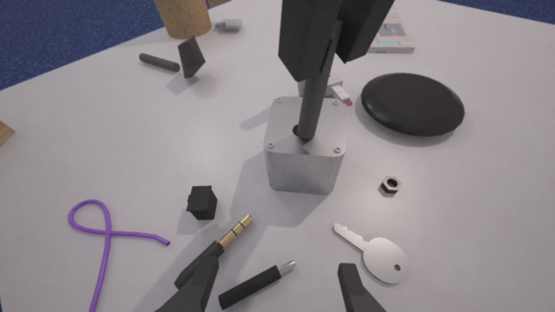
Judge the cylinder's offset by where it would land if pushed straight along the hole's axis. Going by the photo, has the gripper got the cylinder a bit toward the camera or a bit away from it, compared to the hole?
A bit toward the camera, 3.8 mm.

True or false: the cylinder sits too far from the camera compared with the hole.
False

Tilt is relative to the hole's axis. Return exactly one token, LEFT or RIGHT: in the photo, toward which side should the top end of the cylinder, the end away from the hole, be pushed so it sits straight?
LEFT

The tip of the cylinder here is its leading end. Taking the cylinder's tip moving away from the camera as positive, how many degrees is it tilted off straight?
-7°

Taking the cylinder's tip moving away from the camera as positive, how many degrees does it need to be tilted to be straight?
7°

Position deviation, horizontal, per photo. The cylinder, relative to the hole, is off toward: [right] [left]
Right

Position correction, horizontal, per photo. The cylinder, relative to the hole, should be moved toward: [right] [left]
Left

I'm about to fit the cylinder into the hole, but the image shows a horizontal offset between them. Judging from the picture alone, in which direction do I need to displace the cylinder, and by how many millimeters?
Left, 2.9 mm.
